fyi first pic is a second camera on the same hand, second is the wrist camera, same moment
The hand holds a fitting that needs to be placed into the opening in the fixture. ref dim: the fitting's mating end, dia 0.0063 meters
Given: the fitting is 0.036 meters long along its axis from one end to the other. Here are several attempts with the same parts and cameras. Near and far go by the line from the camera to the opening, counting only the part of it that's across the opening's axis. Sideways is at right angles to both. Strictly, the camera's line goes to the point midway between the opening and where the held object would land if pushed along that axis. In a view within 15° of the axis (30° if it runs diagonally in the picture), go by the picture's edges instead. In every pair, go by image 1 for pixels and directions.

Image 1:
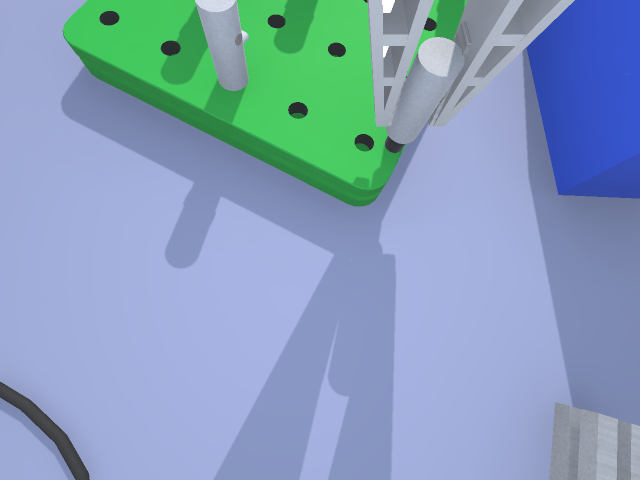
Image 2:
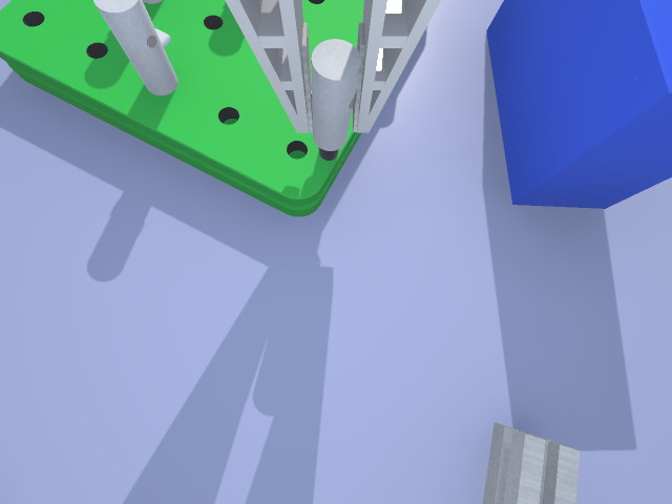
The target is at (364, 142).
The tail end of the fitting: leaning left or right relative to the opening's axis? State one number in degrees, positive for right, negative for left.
0
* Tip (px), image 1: (393, 144)
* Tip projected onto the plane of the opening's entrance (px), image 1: (393, 145)

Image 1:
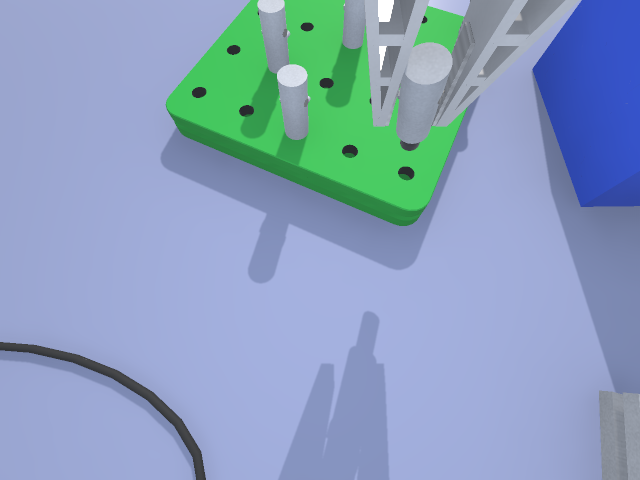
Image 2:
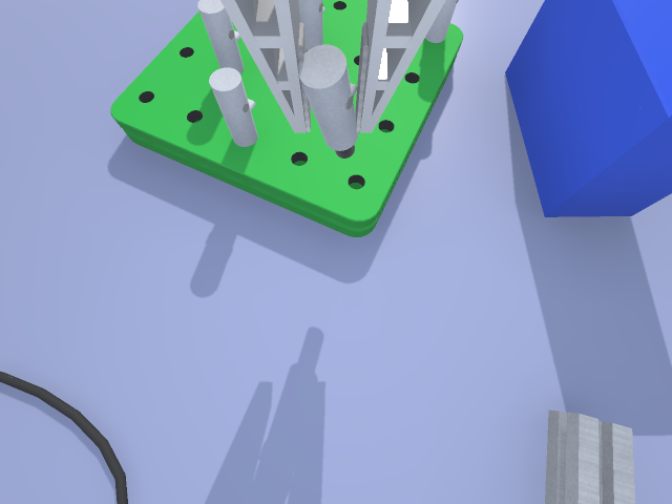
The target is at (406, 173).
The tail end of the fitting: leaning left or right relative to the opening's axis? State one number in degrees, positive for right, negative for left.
-5
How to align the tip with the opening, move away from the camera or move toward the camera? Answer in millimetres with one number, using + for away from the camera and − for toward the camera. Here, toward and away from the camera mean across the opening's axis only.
5.1
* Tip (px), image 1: (409, 142)
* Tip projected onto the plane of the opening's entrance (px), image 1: (394, 180)

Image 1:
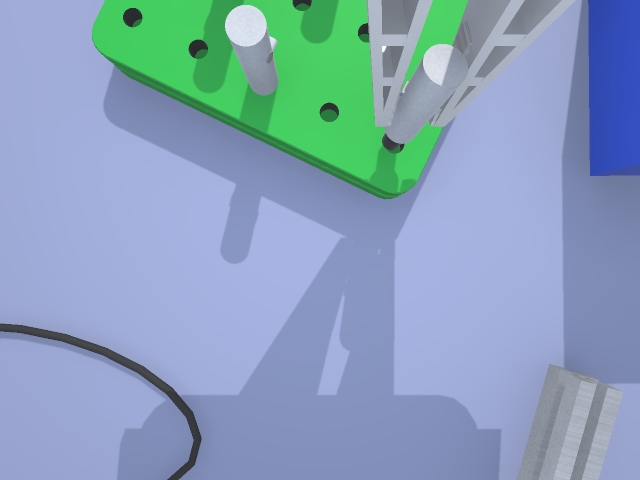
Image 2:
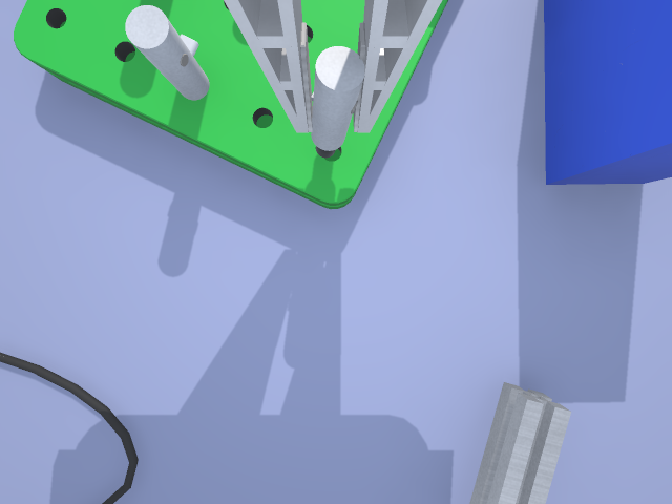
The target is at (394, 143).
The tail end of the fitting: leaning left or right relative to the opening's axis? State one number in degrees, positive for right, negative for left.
6
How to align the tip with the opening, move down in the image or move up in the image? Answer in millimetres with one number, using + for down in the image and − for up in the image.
-0.1
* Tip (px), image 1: (390, 141)
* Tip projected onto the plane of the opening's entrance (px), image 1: (389, 144)

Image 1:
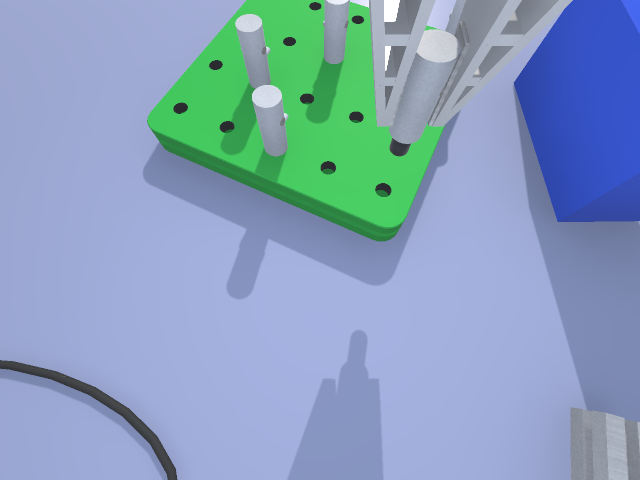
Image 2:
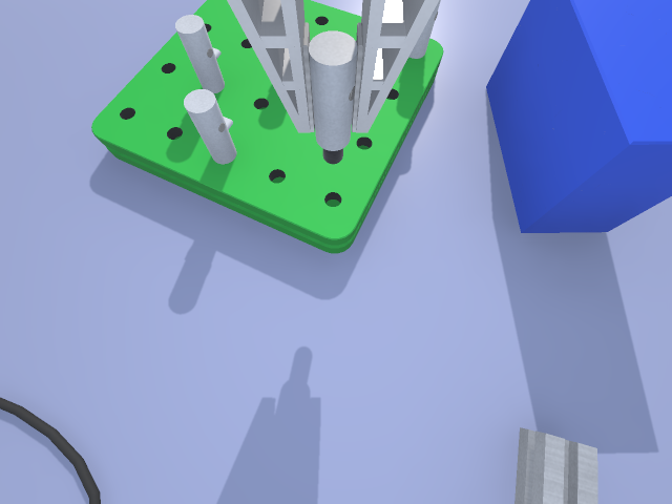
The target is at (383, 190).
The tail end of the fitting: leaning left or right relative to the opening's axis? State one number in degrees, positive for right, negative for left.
0
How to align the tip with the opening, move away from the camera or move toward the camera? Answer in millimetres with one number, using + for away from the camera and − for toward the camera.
0.0
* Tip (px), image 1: (398, 148)
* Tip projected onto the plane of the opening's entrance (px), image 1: (383, 190)

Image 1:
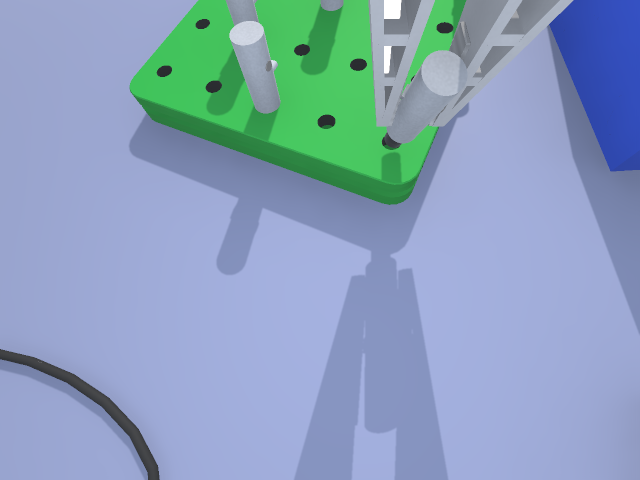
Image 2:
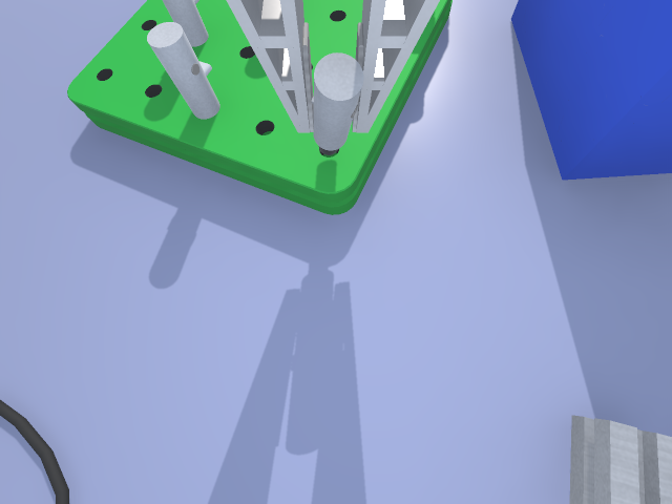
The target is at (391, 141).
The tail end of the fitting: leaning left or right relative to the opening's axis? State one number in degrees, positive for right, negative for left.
13
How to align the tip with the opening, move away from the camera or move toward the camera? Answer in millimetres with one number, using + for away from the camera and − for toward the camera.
1.5
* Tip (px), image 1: (393, 139)
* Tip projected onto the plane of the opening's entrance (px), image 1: (392, 145)

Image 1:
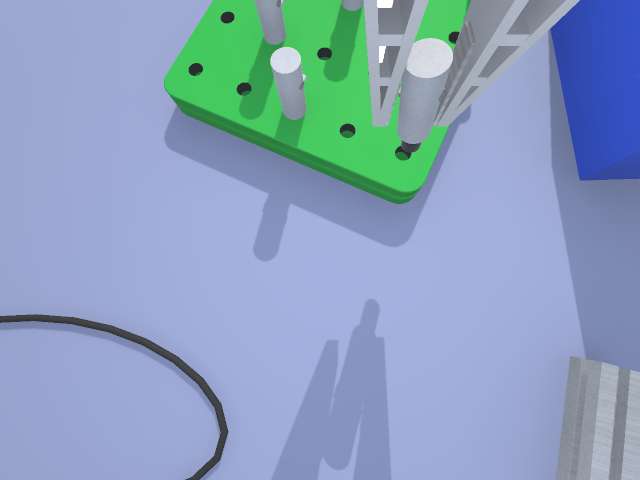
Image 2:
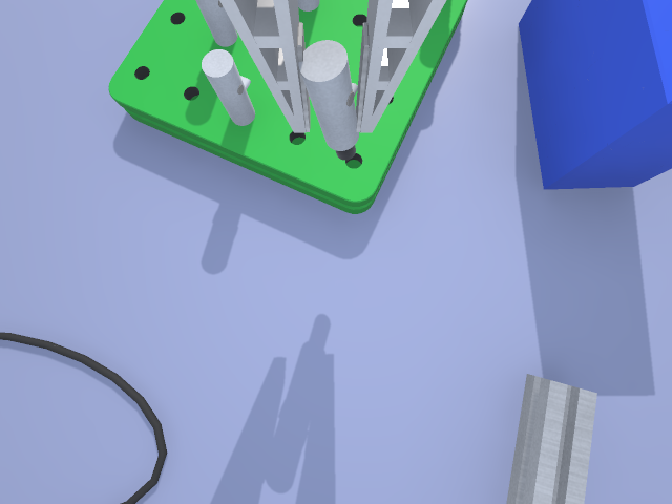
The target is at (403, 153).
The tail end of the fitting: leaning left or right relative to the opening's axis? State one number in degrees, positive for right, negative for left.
-8
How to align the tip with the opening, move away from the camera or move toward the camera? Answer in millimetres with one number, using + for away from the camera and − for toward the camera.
9.3
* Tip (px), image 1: (410, 144)
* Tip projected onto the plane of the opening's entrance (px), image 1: (396, 173)
